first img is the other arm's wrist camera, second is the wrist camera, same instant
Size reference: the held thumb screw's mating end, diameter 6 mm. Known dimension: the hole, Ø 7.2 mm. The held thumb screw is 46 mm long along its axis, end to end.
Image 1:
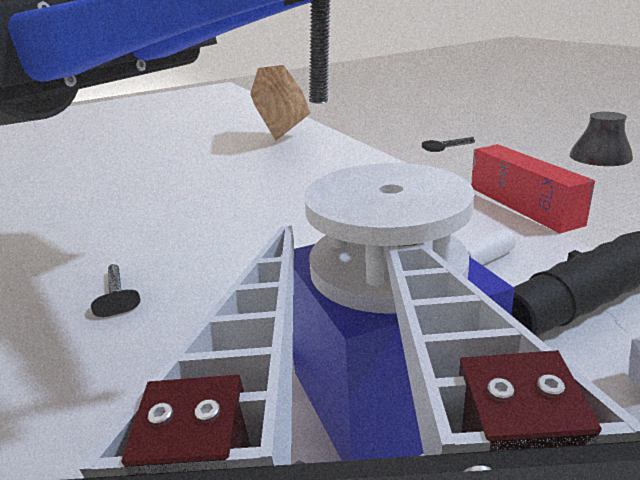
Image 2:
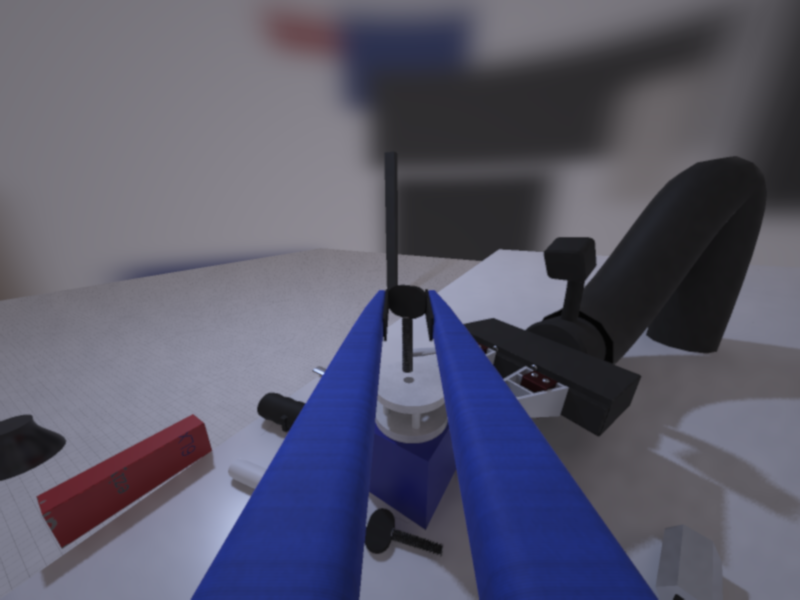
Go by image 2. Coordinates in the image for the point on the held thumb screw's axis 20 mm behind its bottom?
(407, 334)
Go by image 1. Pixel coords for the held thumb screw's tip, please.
(318, 101)
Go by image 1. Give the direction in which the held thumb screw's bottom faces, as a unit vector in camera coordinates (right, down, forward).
[-0.01, 0.86, 0.50]
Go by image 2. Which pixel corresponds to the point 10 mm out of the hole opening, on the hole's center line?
(409, 366)
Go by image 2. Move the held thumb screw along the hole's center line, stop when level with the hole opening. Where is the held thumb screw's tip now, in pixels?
(407, 407)
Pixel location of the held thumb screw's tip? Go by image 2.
(407, 370)
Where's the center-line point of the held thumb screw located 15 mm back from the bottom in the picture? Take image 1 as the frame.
(319, 49)
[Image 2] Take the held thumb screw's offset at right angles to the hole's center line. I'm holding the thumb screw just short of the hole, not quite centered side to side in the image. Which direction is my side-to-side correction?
Rightward.
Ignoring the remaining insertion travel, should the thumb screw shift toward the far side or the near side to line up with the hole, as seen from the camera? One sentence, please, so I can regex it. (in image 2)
It should shift toward the far side.
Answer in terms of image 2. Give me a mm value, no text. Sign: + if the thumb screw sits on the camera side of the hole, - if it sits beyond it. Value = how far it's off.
26
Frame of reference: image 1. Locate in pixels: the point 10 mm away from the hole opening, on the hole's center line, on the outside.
(390, 156)
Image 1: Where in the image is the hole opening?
(391, 189)
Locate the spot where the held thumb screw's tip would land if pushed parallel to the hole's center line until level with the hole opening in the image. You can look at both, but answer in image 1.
(323, 174)
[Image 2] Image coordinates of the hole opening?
(408, 379)
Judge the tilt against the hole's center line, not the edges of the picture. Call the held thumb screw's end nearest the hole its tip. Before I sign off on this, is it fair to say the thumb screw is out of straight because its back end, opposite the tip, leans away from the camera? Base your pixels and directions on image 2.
Yes
